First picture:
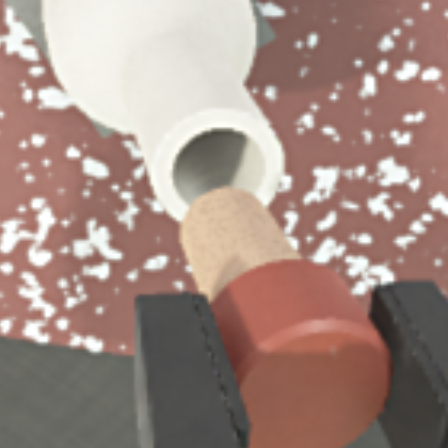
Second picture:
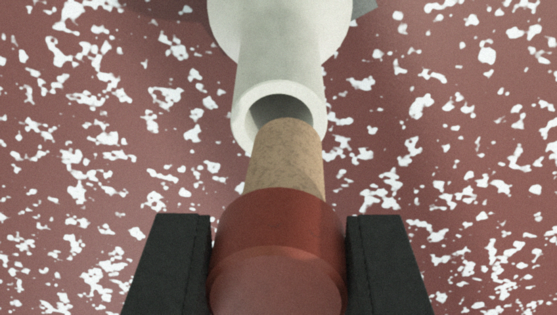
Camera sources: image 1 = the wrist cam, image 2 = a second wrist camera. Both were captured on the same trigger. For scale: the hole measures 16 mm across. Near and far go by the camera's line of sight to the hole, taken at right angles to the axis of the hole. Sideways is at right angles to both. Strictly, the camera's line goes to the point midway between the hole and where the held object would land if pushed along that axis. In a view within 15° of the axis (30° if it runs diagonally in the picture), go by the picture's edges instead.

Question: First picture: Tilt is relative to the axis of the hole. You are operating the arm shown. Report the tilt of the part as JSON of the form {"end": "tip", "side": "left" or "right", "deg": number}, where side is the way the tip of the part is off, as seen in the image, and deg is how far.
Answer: {"end": "tip", "side": "left", "deg": 3}
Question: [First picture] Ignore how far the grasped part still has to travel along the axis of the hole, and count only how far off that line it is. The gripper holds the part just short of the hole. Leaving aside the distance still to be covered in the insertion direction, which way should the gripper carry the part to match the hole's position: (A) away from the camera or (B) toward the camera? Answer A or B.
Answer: B
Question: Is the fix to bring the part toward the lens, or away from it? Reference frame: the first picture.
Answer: Toward the lens, 2.0 mm.
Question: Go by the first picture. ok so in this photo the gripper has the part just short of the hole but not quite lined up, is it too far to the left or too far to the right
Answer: too far to the left
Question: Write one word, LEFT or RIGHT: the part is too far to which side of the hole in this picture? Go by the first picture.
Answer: LEFT
